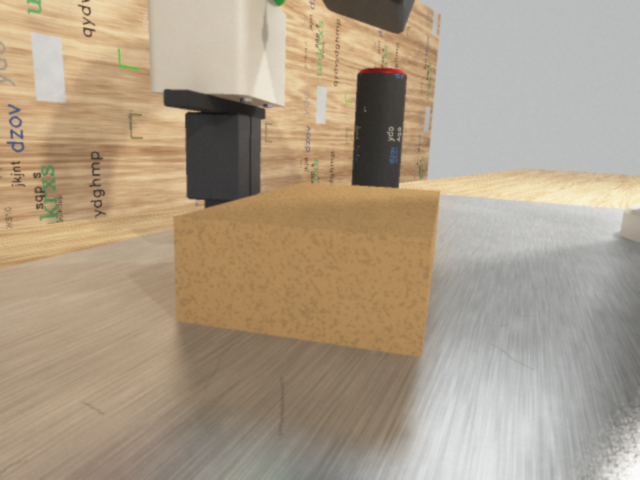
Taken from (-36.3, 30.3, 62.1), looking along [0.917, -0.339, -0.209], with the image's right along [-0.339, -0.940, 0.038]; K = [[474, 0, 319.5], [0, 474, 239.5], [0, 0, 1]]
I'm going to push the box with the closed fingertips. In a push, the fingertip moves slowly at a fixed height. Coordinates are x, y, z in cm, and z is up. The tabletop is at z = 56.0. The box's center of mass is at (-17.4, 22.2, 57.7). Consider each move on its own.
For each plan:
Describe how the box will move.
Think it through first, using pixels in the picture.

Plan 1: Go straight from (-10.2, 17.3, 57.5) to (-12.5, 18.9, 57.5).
Center of mass: (341, 239)
Path: (371, 215) to (363, 222)
The line of the push goes through the center of mass.
That leaves almost no lever to turn it.
Answer: It slides along with almost no turn.

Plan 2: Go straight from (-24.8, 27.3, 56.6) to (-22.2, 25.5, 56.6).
Center of mass: (341, 239)
Path: (270, 344) to (304, 306)
The line of the push goes through the center of mass.
That leaves almost no lever to turn it.
Answer: It slides along with almost no turn.

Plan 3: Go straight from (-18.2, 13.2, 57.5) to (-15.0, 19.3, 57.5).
Center of mass: (341, 239)
Path: (518, 240) to (377, 231)
Looking along the push, its line passes 3.5 cm right of the center of mass.
Pushing on the right turns it counterclockwise.
Answer: It slides, and turns counterclockwise by about 20° (seen from above).

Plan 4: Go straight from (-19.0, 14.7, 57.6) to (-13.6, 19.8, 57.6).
Center of mass: (341, 239)
Path: (504, 243) to (357, 225)
Looking along the push, its line passes 4.4 cm right of the center of mass.
Pushing on the right turns it counterclockwise.
Answer: It slides, and turns counterclockwise by about 30° (seen from above).

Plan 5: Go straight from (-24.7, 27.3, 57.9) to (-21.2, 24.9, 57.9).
Center of mass: (341, 239)
Path: (270, 296) to (314, 259)
The line of the push goes through the center of mass.
That leaves almost no lever to turn it.
Answer: It slides along with almost no turn.

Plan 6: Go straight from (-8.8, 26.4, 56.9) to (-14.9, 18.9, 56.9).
Center of mass: (341, 239)
Path: (219, 226) to (381, 243)
Looking along the push, its line passes 4.0 cm left of the center of mass.
Pushing on the left turns it clockwise.
Answer: It slides, and turns clockwise by about 35° (seen from above).
